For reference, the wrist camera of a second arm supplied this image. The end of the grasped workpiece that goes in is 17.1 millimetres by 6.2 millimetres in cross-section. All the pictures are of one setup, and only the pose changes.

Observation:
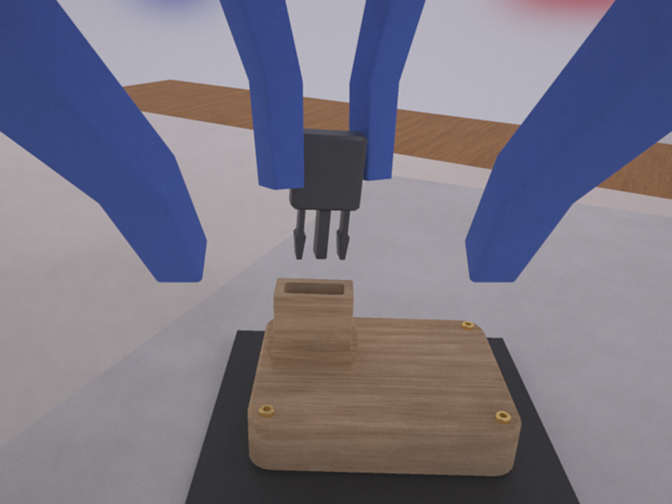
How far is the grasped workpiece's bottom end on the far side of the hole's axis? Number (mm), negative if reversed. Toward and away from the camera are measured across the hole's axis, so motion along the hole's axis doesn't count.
+12.2

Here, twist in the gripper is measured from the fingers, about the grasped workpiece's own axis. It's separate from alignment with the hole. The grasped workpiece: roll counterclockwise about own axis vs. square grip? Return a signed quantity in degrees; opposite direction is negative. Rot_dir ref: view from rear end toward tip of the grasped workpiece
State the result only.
-22.4

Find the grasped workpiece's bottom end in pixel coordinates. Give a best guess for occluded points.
[319, 255]

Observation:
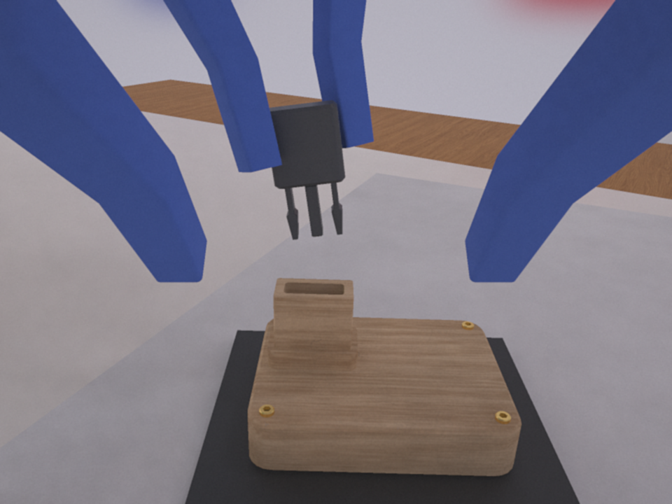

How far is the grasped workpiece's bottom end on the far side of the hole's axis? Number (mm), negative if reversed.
+12.0

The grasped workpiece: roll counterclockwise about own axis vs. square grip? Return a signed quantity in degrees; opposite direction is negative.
-29.9

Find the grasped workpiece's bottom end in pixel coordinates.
[317, 233]

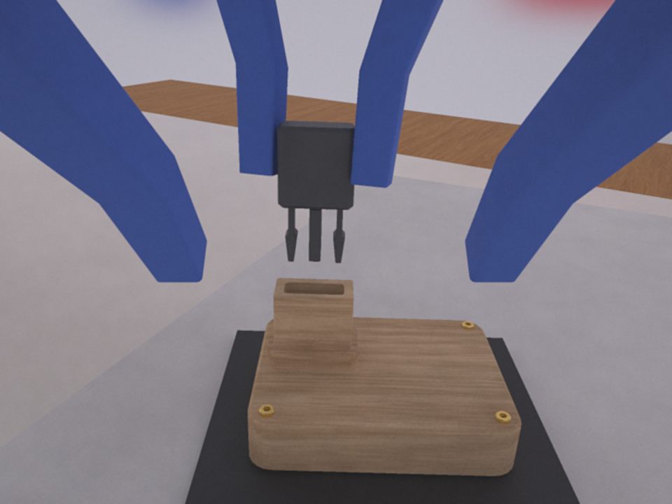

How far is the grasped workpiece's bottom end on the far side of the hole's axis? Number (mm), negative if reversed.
+0.2

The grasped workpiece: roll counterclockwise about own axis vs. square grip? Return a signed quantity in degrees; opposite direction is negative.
+13.7

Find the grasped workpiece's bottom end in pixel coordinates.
[314, 257]

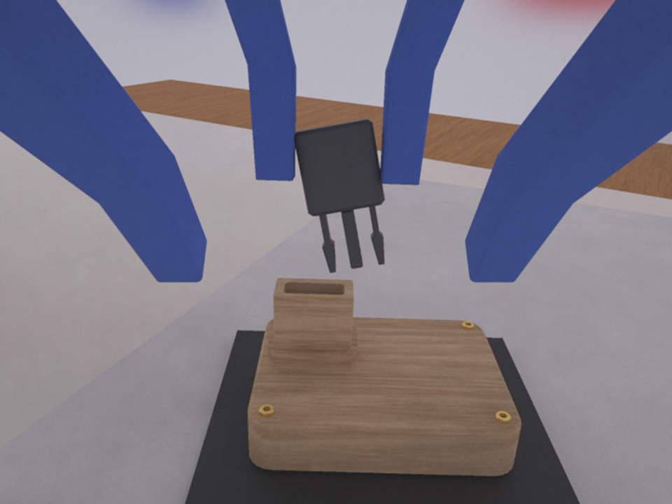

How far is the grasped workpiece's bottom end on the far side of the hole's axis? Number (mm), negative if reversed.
-7.4

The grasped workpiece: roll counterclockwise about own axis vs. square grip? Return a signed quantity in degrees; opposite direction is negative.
-1.0

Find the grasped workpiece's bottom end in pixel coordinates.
[357, 265]

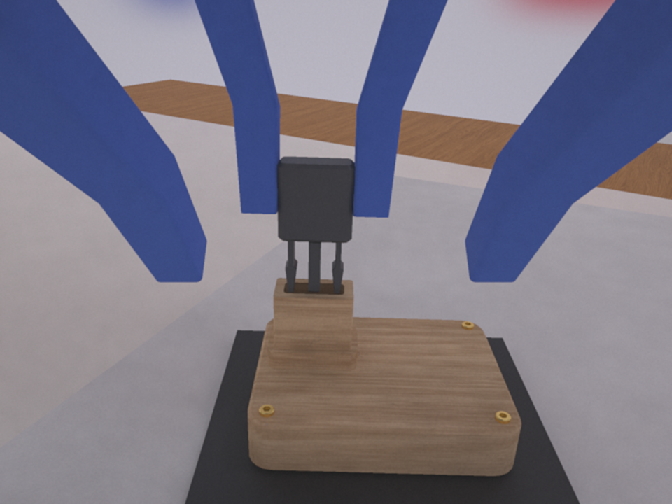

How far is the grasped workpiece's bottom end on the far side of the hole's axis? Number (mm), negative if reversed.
0.0

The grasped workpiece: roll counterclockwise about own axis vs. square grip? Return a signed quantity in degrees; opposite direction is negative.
0.0

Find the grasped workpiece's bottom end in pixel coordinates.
[314, 288]

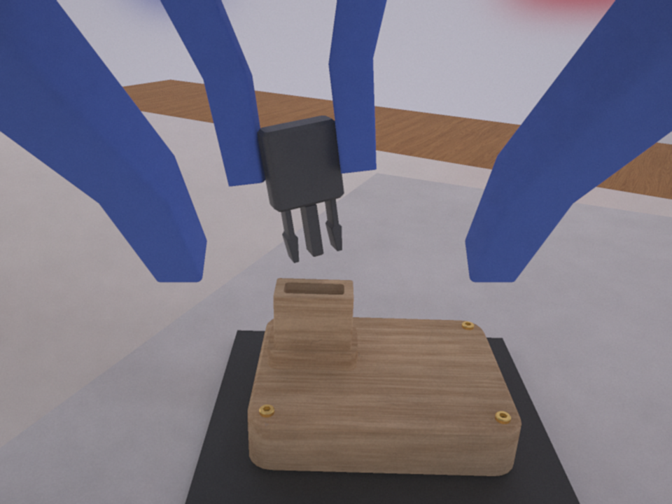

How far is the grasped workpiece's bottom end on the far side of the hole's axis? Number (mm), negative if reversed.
+4.3

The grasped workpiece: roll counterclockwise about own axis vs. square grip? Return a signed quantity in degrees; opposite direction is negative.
+21.3

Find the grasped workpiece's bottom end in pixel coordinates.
[315, 252]

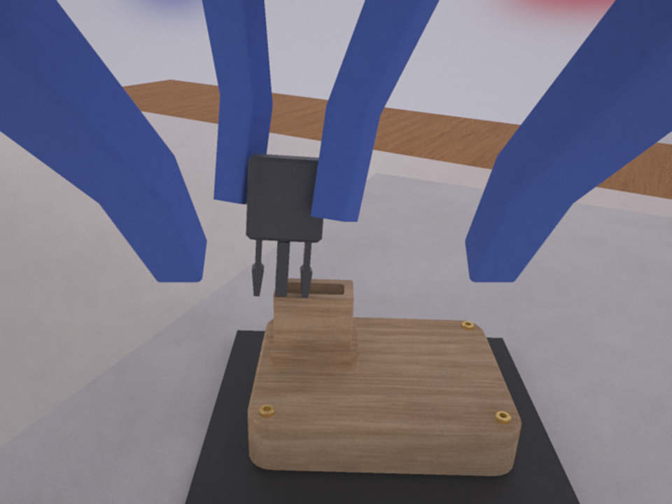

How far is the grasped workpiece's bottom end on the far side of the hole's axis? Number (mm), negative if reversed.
-6.4

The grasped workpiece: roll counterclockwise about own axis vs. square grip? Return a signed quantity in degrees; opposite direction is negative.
+30.5

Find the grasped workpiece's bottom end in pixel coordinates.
[280, 293]

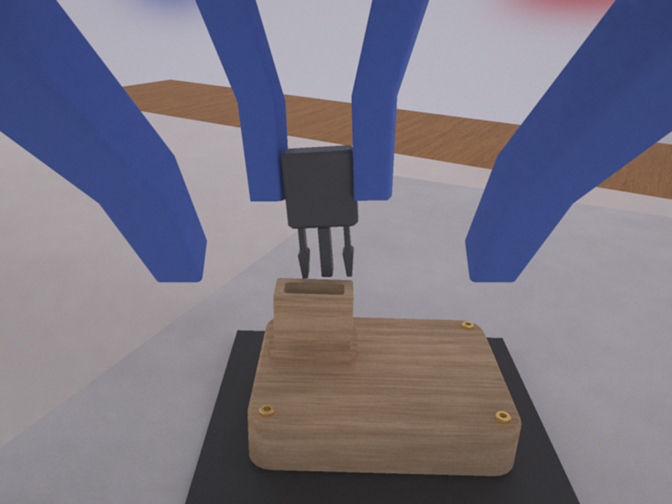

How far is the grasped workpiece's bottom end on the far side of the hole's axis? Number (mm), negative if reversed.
+8.1

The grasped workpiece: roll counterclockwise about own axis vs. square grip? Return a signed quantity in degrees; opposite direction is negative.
+8.6

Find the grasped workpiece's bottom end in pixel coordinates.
[327, 273]
